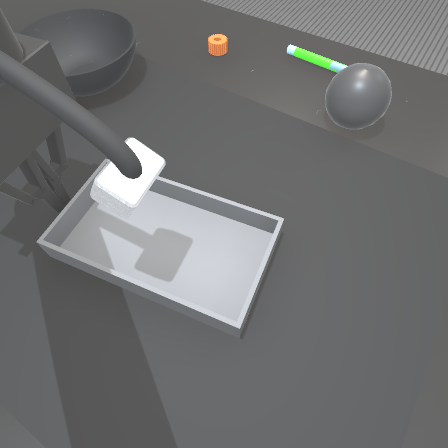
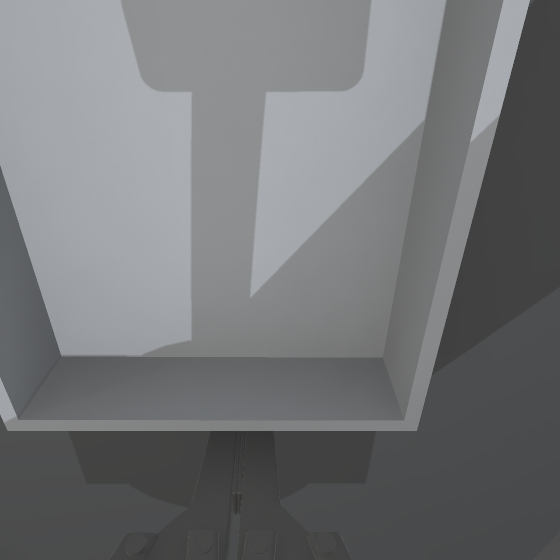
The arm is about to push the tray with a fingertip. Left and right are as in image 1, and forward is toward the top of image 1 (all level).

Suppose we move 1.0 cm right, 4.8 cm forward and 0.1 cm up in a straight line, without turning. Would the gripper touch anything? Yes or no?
No
